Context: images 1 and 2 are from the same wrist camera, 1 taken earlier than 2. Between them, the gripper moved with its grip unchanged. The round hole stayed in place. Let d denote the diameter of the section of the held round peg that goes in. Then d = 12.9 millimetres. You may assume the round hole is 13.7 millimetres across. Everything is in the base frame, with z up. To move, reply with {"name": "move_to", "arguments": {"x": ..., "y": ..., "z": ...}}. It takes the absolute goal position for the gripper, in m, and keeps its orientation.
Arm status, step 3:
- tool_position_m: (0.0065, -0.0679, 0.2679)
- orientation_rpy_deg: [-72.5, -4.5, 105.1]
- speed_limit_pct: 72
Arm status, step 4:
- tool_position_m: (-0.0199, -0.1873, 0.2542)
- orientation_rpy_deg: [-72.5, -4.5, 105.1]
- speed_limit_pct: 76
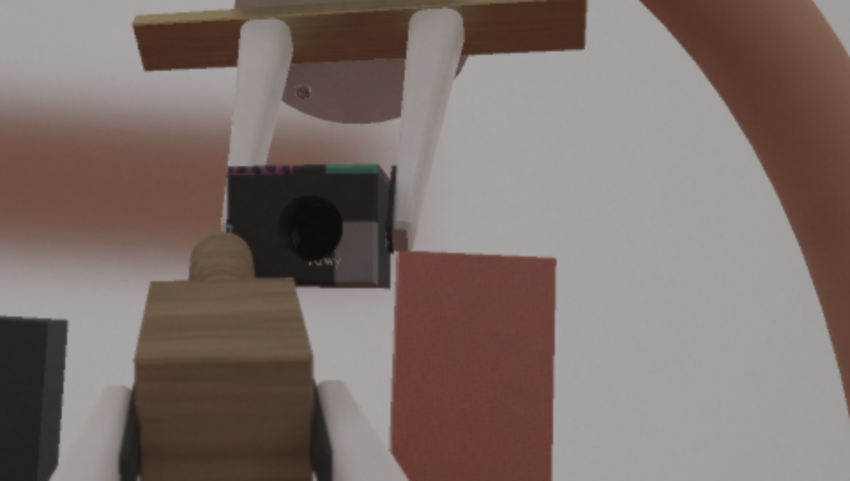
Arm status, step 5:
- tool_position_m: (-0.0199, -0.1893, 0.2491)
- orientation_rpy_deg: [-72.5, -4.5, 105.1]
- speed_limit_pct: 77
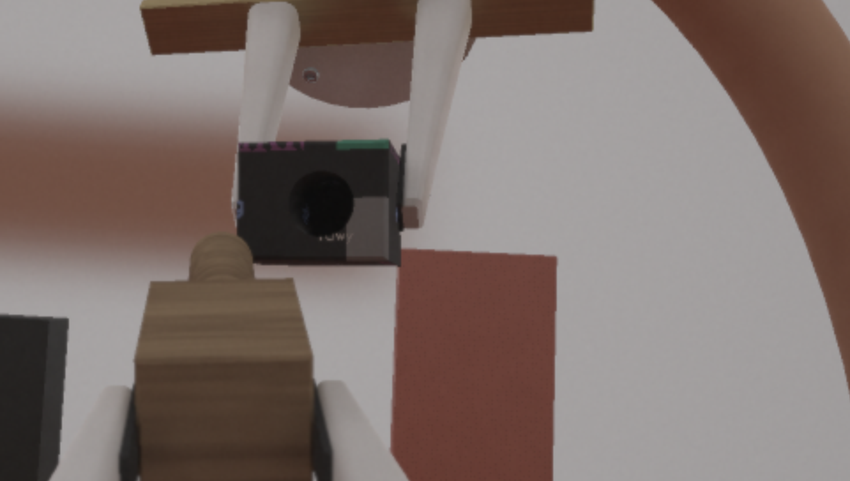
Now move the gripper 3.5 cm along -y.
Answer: {"name": "move_to", "arguments": {"x": -0.0199, "y": -0.2243, "z": 0.2491}}

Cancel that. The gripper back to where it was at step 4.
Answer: {"name": "move_to", "arguments": {"x": -0.0199, "y": -0.1873, "z": 0.2542}}
